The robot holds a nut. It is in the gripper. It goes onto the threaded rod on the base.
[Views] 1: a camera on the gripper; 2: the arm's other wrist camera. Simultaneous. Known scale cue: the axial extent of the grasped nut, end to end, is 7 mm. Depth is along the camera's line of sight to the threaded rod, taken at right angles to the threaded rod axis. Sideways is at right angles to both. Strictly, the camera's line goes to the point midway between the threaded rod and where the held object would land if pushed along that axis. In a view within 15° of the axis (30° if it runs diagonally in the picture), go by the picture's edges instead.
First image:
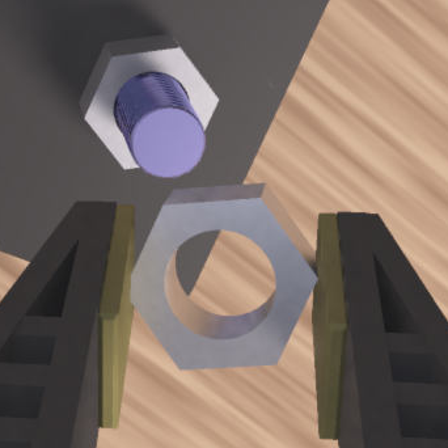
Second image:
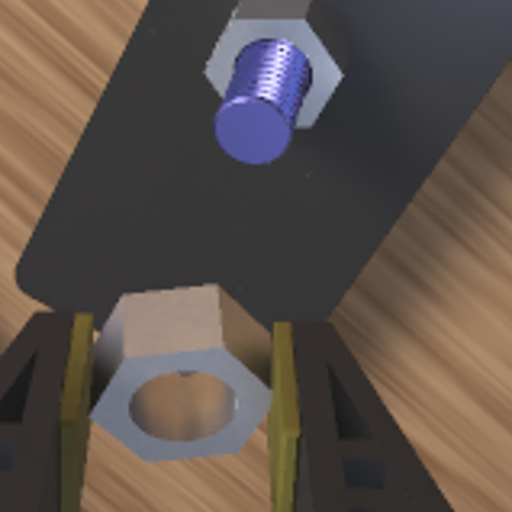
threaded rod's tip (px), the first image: [168, 142]
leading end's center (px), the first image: [227, 264]
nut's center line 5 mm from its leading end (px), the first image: [222, 279]
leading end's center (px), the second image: [178, 341]
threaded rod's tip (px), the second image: [251, 132]
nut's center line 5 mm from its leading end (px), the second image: [182, 389]
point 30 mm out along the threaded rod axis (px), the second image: [186, 316]
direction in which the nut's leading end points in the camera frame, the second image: [-0.01, -0.67, 0.75]
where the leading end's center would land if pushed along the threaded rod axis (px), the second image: [252, 134]
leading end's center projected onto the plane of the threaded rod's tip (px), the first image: [167, 140]
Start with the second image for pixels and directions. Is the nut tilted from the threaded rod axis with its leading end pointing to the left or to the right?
left
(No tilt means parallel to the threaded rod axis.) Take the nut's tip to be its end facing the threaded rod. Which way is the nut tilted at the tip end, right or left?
Left
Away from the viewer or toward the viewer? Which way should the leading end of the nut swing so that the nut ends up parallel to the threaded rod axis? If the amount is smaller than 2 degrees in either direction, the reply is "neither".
away
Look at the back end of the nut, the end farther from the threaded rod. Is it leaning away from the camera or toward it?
Away
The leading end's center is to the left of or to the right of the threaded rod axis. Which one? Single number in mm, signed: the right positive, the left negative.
+0.1
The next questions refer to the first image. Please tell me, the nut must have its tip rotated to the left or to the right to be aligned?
To the left.
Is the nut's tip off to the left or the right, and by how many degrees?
The right, 10.4°
